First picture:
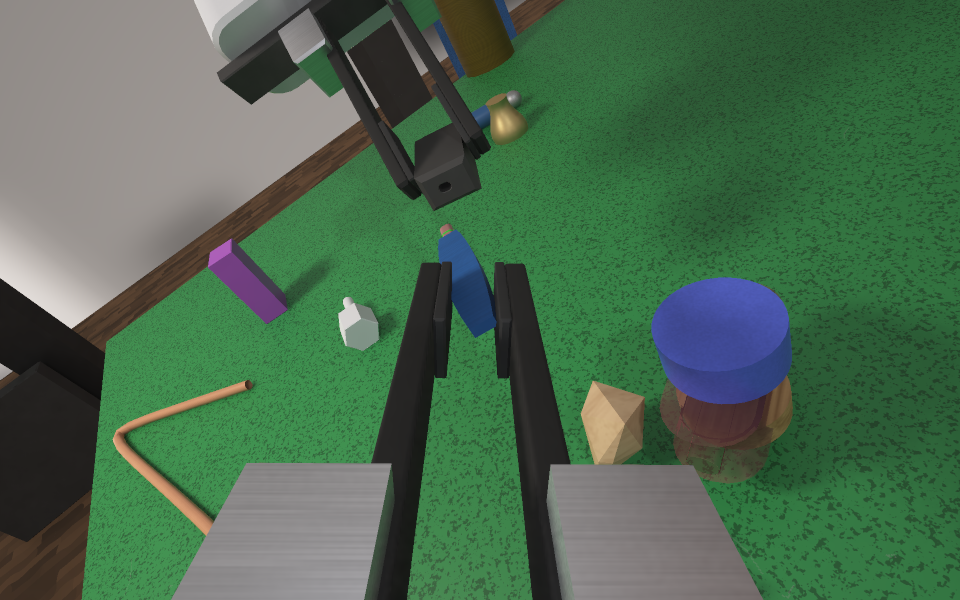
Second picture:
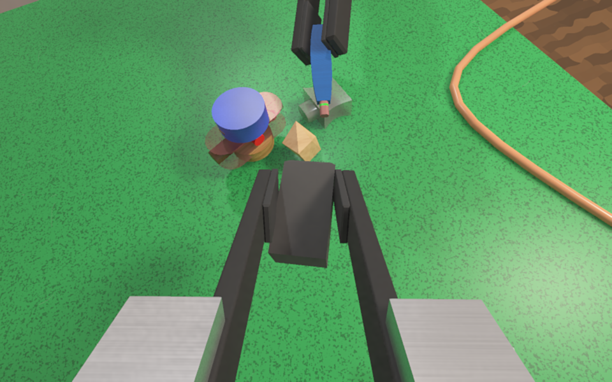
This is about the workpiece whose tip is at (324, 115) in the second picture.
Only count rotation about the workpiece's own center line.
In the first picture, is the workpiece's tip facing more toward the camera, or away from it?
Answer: away

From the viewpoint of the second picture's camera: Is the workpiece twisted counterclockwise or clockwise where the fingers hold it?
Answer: clockwise
